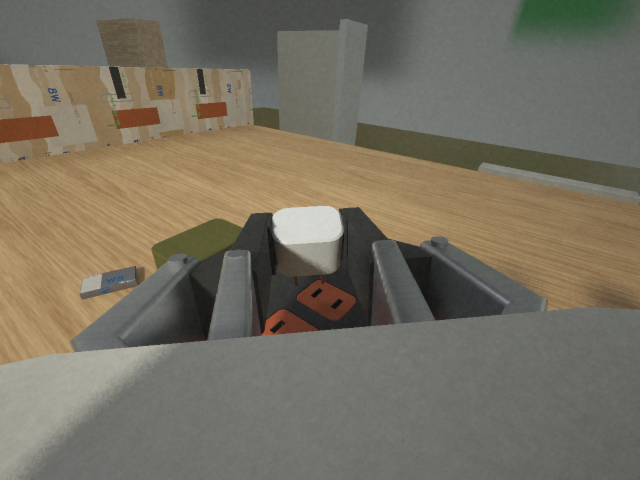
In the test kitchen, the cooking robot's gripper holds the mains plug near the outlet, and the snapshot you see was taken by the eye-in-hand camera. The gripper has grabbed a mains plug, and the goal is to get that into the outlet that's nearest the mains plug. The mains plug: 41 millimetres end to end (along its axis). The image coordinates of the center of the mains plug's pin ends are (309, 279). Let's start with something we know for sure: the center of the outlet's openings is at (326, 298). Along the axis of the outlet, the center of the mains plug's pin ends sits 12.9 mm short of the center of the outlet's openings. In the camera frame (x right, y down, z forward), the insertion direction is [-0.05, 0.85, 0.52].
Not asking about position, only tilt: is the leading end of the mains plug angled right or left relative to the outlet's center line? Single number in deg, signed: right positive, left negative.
1.5
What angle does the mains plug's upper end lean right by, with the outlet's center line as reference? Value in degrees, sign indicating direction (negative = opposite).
-1.5
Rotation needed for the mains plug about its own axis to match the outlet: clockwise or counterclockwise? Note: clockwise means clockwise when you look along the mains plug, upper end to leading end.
Clockwise
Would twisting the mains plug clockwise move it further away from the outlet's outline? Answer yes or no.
No
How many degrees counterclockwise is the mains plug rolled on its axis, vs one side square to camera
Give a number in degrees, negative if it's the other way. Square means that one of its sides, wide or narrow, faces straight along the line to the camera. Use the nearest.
2.4
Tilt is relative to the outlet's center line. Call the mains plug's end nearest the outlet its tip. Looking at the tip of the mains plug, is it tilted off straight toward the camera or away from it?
Away
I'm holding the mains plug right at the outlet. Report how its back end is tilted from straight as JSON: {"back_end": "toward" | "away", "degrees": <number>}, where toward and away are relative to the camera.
{"back_end": "toward", "degrees": 18.6}
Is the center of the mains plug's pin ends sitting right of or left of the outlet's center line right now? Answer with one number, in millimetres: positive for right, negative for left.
-9.3
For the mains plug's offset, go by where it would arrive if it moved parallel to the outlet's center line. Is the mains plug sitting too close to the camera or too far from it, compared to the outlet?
Too close
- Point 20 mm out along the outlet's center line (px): (329, 267)
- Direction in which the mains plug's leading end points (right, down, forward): [-0.01, 0.64, 0.76]
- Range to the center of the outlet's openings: 15.3 cm
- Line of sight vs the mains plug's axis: 32.3°
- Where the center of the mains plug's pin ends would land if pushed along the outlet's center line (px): (308, 299)
